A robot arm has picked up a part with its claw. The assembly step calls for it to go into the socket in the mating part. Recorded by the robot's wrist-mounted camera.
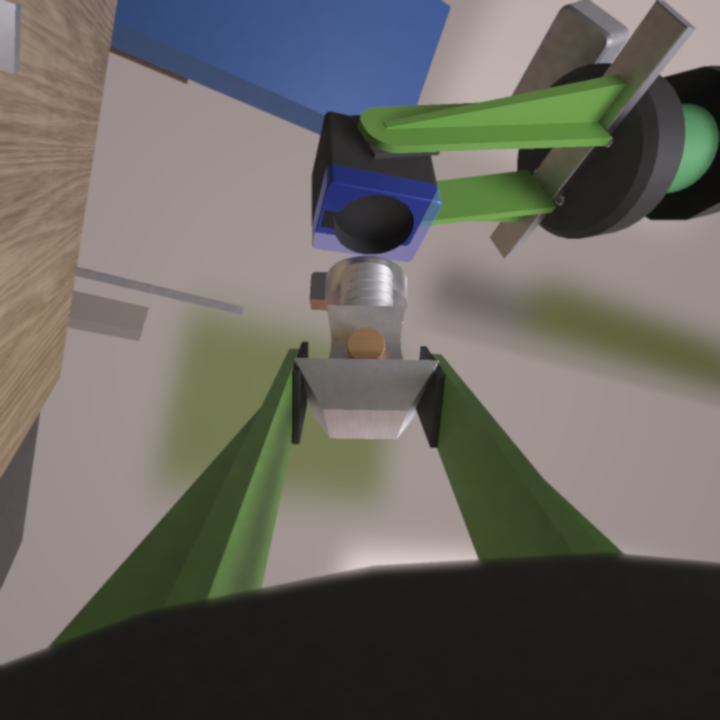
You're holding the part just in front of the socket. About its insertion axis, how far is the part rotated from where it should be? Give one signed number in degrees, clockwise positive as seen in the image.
-15°

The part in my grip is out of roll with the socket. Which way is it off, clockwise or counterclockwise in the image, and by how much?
Counterclockwise, by 15°.

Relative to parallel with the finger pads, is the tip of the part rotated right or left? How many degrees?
0 deg

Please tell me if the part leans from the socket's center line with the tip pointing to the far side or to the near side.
Near side

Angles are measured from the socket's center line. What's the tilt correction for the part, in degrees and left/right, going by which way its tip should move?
5° left

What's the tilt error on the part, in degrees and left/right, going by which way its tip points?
5° right

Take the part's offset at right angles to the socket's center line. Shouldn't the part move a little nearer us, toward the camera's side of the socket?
Yes

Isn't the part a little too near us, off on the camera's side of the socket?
No

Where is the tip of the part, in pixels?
(366, 278)

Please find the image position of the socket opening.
(374, 226)

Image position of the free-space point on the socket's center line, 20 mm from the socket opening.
(378, 270)

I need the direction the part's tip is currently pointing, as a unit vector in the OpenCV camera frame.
[0.02, -0.93, 0.37]

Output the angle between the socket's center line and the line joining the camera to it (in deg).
45 deg

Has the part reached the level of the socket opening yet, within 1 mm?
No

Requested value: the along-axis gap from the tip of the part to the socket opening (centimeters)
1.93 cm

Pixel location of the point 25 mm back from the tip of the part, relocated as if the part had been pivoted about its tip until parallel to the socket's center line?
(371, 340)

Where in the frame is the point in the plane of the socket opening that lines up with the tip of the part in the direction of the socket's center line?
(362, 236)
